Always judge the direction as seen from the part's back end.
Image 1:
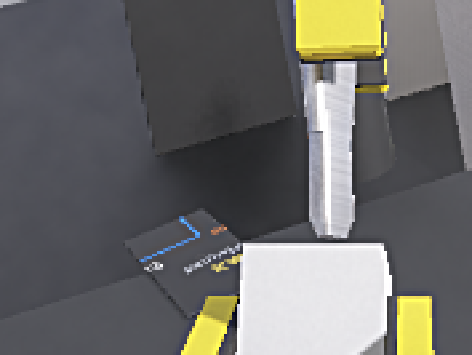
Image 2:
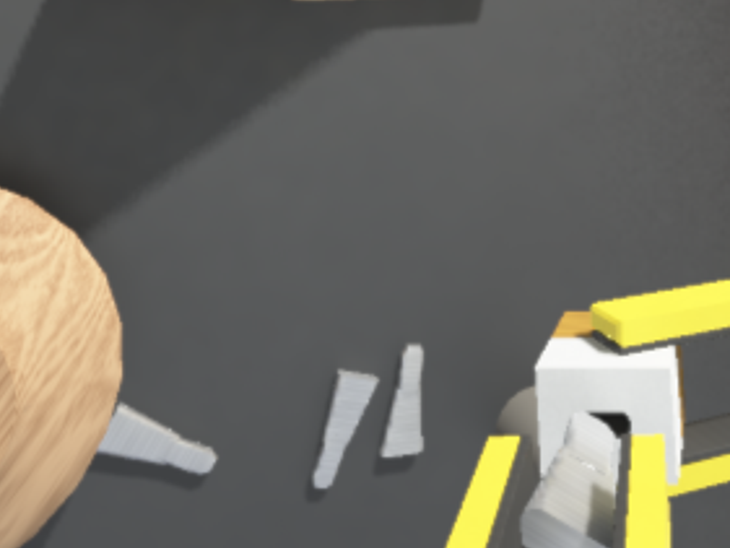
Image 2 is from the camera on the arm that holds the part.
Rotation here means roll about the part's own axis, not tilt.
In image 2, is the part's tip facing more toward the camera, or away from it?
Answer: away
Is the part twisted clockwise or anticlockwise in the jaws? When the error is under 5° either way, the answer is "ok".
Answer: clockwise
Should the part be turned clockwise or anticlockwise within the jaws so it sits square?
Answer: anticlockwise
